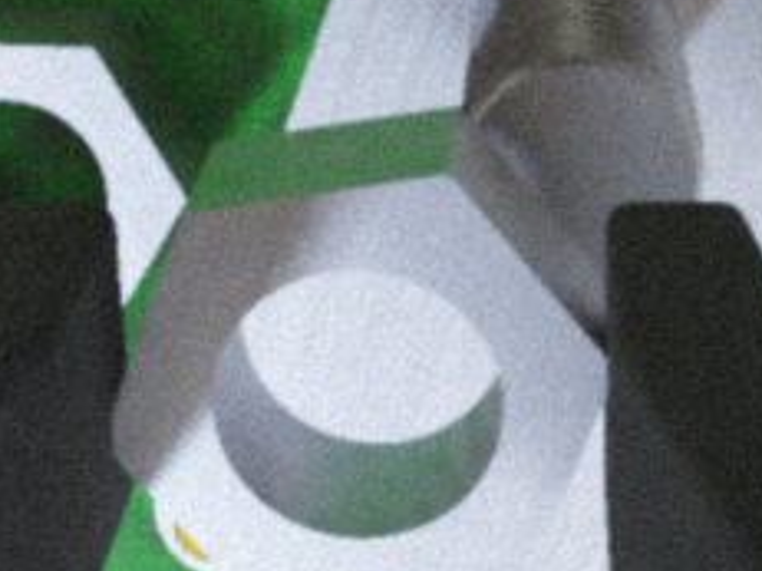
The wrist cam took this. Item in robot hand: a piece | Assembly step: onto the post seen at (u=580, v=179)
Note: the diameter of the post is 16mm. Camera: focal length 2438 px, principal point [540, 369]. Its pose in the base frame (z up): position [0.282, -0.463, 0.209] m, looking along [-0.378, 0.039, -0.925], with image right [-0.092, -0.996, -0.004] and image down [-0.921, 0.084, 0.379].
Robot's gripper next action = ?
Move the piece 11.9 mm right and 8.9 mm towards the camera. Then push it straight on.
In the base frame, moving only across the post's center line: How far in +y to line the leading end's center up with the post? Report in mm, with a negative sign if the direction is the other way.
-13.3
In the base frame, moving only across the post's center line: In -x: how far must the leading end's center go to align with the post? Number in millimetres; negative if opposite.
-6.6
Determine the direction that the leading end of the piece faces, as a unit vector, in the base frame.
[0.00, -0.01, -1.00]
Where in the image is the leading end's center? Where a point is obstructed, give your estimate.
[375, 320]
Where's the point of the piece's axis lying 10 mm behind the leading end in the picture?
[362, 383]
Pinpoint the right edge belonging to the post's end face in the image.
[696, 188]
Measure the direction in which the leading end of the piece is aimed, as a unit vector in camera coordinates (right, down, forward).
[0.01, -0.38, 0.92]
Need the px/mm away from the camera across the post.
15.4
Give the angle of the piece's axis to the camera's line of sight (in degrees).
22
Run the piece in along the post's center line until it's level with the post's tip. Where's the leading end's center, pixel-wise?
[379, 296]
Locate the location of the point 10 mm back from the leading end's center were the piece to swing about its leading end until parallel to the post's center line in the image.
[363, 382]
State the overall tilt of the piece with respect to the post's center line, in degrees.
0
